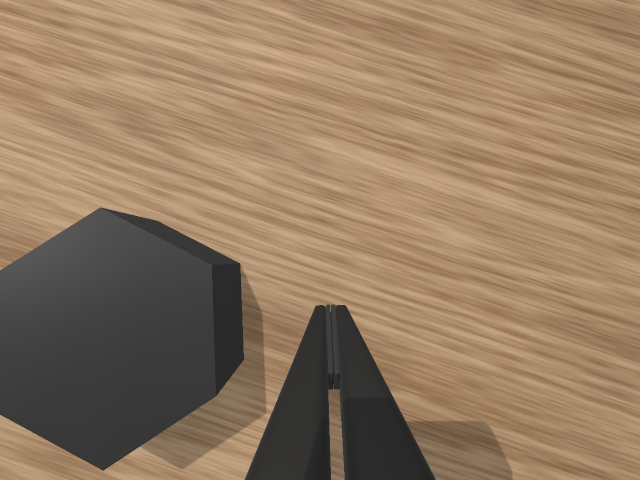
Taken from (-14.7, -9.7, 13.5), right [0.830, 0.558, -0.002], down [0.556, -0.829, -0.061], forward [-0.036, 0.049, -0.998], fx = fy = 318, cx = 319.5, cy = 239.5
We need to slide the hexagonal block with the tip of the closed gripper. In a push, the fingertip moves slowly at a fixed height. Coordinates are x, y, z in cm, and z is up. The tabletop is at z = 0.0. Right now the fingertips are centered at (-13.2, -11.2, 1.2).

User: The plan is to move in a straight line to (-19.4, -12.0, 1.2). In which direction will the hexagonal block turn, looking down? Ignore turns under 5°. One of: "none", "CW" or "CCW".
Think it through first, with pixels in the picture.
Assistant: The push goes from (330, 312) to (187, 240).
In the picture, it goes mostly left.
The center of mass is at (135, 324). Projected to the push's height, it's at (143, 321).
The push's line passes above the center of mass.
Pushing left, above the center of mass, turns it counterclockwise.
Answer: CCW
